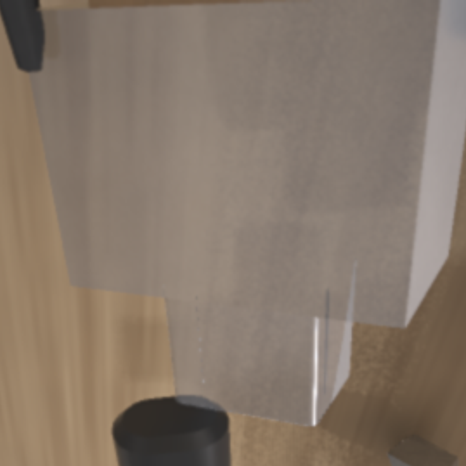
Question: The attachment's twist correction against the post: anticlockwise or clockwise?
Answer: The twist correction is anticlockwise.

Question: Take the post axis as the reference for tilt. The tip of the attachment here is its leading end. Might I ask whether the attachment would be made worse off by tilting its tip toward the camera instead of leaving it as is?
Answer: Yes

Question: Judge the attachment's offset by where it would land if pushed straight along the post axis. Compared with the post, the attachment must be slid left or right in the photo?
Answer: Left

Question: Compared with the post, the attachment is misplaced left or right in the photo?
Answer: Right

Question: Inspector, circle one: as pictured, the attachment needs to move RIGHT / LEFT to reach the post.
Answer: Left

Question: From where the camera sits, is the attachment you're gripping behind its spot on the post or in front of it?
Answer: Behind

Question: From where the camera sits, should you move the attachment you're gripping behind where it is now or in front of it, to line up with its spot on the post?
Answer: In front
